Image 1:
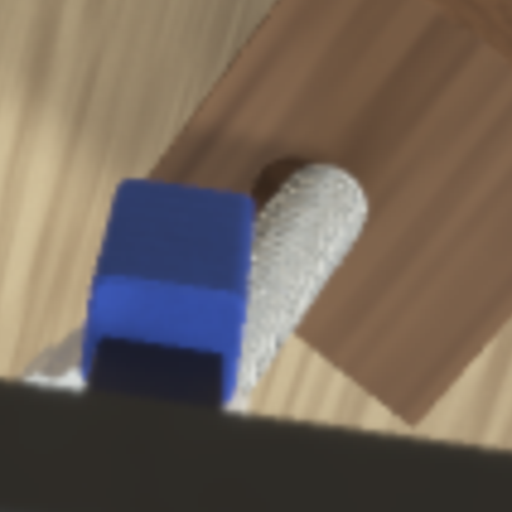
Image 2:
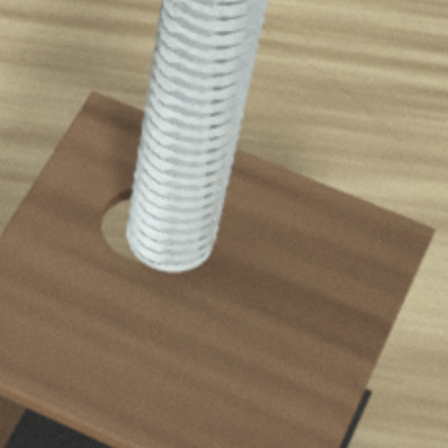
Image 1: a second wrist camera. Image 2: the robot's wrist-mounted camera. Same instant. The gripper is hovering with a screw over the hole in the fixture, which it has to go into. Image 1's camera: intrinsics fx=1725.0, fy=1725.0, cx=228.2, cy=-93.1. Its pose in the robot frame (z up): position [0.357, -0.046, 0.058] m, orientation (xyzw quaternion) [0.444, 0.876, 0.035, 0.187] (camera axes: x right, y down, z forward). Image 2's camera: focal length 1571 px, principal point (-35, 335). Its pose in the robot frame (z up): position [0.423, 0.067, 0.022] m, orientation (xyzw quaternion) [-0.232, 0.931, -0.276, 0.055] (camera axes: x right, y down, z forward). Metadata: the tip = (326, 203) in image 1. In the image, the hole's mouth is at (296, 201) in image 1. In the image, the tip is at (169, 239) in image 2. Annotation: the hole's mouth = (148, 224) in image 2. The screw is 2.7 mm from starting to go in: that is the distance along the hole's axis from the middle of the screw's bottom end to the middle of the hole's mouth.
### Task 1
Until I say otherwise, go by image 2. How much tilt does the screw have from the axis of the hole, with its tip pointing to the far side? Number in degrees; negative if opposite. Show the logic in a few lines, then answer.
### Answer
If it were straight, the screw would be seen about 37° from end-on
It's seen about 40° from end-on
Its rear end leans 40 - 37 = 3° to the far side, so its tip points to the near side
Final answer: -3
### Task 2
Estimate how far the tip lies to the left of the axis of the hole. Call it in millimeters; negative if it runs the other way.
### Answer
-2.8
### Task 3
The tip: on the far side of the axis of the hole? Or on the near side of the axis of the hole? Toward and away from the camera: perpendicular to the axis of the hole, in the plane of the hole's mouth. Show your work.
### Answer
Image 2: tip at (169, 239), hole at (148, 224)
Image 1: tip at (326, 203), hole at (296, 201)
Let g be the gap along the axis, d the offset away from image 2's camera, and s the offset to the right in image 2
s ≈ 2.8 mm
In image 2 it looks -1.2 mm out along the axis: 0.61 g + 0.79 d - 0.01 s = -1.2
In image 1 it looks 2.9 mm across the axis (right is positive): -0.98 d - 0.18 s = 2.9
Solving: g = 2.6 mm, d = -3.5 mm
Final answer: Near side
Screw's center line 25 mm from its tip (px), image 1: (254, 299)
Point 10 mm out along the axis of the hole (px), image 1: (273, 235)
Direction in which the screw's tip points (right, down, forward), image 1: [0.34, -0.23, 0.91]
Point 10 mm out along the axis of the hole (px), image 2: (159, 170)
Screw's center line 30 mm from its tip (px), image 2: (205, 44)
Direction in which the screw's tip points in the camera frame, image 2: [-0.01, 0.58, 0.82]
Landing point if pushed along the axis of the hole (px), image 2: (166, 253)
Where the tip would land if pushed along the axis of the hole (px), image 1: (331, 194)
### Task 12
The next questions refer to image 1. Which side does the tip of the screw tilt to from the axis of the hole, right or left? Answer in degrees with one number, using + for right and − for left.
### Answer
3
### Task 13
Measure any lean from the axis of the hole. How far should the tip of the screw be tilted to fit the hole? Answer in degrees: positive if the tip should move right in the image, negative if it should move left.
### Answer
-3°
